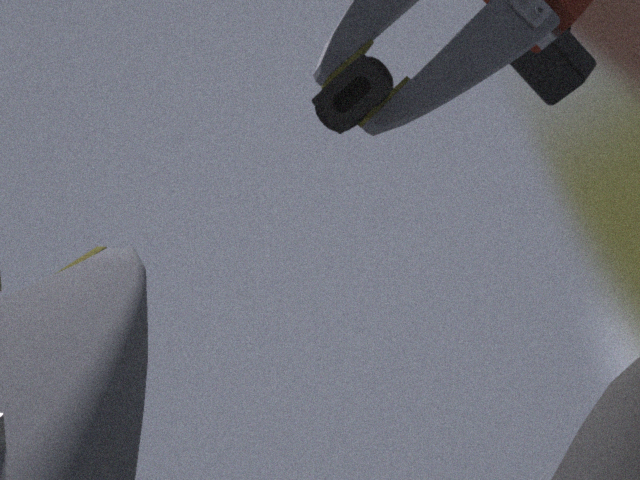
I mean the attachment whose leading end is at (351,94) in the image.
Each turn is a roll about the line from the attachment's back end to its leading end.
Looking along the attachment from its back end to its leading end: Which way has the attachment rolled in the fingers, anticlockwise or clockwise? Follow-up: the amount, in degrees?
4.5° anticlockwise
